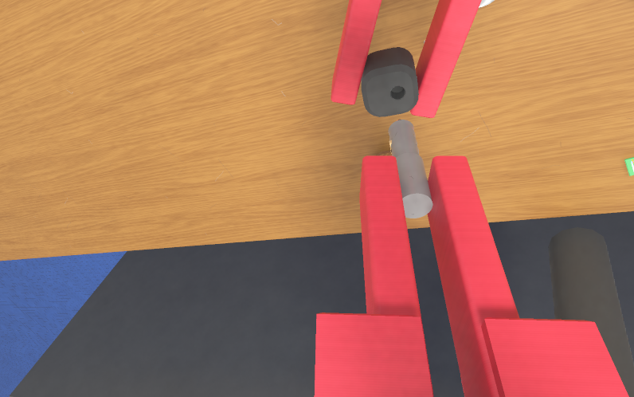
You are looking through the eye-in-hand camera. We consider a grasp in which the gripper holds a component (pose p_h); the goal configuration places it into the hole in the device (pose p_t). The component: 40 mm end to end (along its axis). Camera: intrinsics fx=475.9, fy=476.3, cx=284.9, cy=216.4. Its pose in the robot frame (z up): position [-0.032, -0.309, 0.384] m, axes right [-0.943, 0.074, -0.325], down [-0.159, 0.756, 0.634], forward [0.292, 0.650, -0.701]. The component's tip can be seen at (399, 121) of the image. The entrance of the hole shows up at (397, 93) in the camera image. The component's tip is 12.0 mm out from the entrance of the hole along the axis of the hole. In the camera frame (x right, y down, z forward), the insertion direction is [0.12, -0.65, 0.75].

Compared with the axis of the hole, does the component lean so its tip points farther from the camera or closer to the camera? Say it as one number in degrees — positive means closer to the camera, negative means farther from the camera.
4
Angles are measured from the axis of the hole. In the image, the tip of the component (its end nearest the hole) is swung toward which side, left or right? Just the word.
left
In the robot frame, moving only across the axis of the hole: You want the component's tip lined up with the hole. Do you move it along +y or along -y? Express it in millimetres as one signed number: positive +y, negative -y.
-3.9
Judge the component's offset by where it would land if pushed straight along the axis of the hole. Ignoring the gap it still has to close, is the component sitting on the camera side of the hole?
No
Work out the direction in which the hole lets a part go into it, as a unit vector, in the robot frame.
[0.21, 0.00, -0.98]
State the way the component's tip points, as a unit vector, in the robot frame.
[0.25, -0.06, -0.96]
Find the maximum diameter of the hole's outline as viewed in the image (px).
15 px
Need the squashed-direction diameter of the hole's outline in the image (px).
13 px
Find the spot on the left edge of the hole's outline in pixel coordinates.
(390, 94)
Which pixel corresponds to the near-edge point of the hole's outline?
(397, 86)
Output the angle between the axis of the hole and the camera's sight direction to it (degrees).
27°
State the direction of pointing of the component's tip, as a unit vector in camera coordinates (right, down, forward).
[0.07, -0.70, 0.71]
